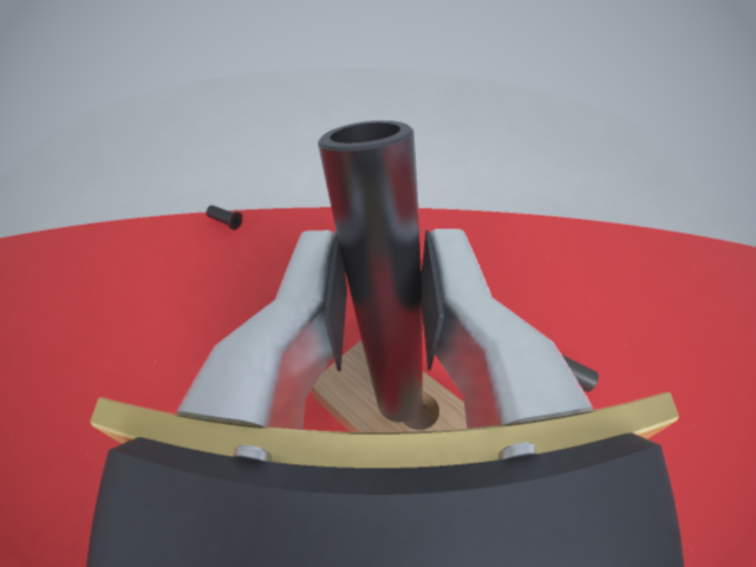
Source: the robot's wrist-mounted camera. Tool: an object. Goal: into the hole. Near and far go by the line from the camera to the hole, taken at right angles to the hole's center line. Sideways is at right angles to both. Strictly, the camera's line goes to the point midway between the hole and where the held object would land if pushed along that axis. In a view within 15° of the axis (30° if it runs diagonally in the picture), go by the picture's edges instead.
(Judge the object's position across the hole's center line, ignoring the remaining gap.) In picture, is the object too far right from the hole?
No
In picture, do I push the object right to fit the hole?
Yes
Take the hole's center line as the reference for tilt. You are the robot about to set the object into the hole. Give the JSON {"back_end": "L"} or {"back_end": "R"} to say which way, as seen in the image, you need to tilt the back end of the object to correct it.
{"back_end": "R"}
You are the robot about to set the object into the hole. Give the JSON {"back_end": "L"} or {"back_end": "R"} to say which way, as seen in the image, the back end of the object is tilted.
{"back_end": "L"}
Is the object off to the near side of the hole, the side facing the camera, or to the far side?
near
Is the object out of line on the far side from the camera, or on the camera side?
On the camera side, 4.5 mm.
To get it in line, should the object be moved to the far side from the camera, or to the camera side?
To the far side from the camera, 4.5 mm.
